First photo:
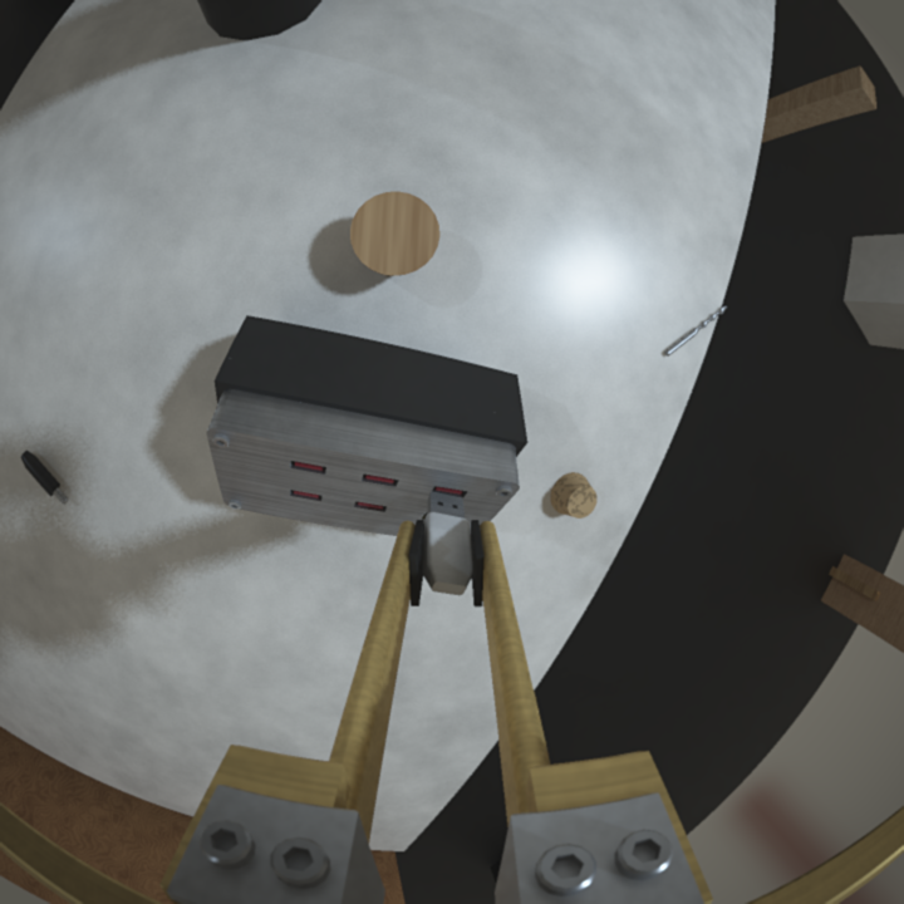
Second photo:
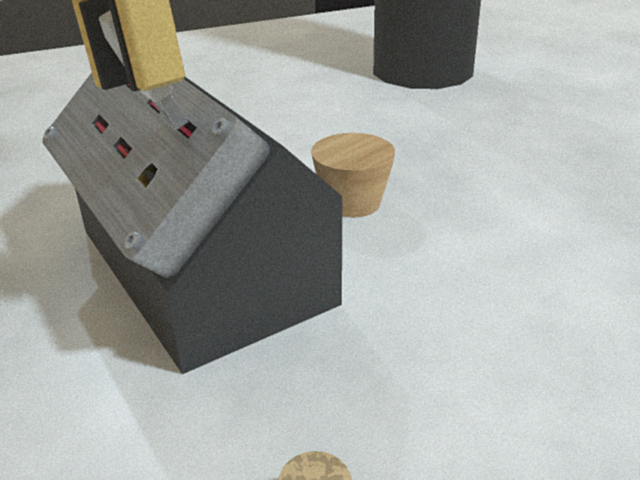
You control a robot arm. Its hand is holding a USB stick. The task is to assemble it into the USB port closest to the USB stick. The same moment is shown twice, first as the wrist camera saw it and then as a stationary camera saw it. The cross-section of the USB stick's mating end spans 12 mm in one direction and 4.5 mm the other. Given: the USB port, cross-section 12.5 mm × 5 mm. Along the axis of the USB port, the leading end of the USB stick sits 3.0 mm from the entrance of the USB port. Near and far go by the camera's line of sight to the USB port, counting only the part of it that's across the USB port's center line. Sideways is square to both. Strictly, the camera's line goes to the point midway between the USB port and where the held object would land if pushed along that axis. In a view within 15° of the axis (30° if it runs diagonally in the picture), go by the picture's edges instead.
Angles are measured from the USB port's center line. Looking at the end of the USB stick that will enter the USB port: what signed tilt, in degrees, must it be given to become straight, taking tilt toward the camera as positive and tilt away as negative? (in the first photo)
19.4°

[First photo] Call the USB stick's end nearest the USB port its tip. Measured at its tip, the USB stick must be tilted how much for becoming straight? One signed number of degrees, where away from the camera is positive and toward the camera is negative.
-19.4°

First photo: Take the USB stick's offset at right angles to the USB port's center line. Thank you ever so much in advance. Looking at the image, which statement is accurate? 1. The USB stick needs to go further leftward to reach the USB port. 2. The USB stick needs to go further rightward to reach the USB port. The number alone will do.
2

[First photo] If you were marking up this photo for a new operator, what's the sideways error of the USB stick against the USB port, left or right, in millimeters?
Left, 2 mm

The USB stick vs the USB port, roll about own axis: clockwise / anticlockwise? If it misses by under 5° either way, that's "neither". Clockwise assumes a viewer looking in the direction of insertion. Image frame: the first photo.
neither

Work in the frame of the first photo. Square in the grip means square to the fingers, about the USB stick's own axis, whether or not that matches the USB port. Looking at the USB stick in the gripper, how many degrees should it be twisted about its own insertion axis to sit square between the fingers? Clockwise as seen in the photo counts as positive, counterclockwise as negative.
-17.6°

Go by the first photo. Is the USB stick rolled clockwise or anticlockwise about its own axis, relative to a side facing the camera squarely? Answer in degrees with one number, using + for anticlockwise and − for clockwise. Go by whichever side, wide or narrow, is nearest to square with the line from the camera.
-18.6

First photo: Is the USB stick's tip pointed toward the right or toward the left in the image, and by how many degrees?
Toward the left, 1.6°
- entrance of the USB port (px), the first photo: [449, 492]
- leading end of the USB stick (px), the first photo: [445, 498]
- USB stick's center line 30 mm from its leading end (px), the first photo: [447, 563]
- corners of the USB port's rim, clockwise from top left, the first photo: [434, 485], [468, 491], [463, 497], [430, 492]
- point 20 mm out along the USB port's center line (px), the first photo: [449, 543]
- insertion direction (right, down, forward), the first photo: [-0.01, -0.80, 0.60]
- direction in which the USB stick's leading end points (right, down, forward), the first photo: [-0.04, -0.56, 0.83]
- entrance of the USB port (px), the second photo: [185, 127]
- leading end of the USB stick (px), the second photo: [176, 121]
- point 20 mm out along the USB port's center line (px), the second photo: [140, 93]
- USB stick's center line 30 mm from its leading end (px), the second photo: [126, 43]
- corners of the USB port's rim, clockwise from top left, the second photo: [182, 115], [197, 127], [188, 139], [173, 126]
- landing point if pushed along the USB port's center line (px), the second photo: [182, 125]
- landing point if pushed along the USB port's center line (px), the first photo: [445, 491]
